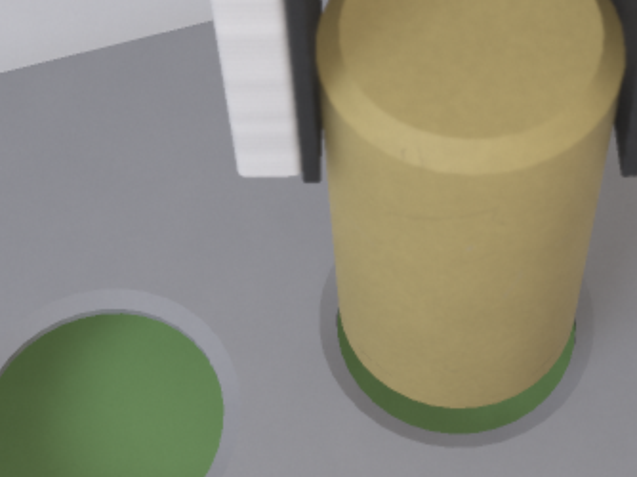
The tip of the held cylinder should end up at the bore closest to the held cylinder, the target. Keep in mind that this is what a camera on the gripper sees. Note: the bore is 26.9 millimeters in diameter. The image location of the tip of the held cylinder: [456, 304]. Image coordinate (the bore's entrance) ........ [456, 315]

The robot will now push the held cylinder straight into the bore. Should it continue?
Yes. It's lined up and straight, so guide it straight in.
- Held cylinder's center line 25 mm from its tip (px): [462, 187]
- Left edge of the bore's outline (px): [336, 308]
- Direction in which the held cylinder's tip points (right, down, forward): [0.03, 0.59, 0.81]
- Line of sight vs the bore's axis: 26°
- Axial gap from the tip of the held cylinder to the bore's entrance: 2 mm
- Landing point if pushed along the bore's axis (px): [455, 314]
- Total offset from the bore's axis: 0 mm
